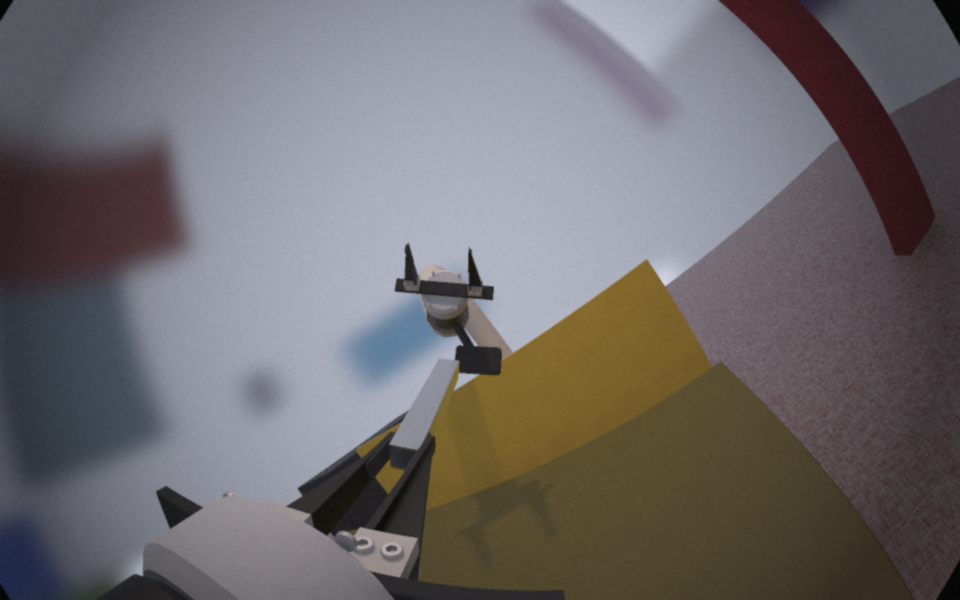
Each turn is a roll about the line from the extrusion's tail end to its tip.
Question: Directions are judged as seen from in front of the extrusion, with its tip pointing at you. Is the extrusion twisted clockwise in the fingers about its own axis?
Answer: no

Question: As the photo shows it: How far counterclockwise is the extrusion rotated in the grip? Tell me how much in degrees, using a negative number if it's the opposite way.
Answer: -5
